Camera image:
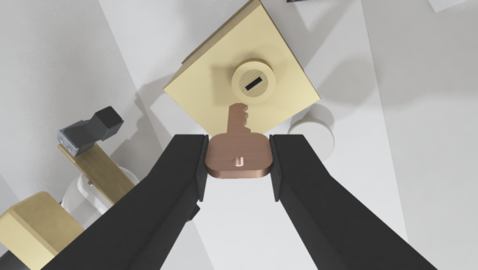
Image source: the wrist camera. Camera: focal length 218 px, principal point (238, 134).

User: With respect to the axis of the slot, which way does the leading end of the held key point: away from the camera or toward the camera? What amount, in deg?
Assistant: Away, 2.0 deg

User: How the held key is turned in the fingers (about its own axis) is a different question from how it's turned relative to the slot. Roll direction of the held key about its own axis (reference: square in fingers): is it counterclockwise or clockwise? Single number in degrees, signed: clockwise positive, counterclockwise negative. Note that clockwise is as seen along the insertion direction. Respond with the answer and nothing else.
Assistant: -1.6

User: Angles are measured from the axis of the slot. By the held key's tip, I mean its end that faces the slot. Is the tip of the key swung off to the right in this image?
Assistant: No.

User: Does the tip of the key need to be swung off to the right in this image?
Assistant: Yes.

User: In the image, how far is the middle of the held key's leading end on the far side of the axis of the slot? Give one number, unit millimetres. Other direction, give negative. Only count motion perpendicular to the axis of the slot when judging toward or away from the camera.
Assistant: 3.1

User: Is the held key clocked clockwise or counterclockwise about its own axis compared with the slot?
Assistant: Clockwise

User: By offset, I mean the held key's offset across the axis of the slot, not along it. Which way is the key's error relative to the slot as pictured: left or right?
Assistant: Left

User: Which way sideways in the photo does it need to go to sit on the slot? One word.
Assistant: right
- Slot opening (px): (253, 83)
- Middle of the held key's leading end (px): (239, 104)
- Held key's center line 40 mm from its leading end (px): (239, 164)
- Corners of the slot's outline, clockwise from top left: (244, 87), (259, 76), (262, 80), (247, 91)
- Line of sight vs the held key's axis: 24.4 deg
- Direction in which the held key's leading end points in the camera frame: [0.00, -0.53, 0.84]
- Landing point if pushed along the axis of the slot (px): (239, 90)
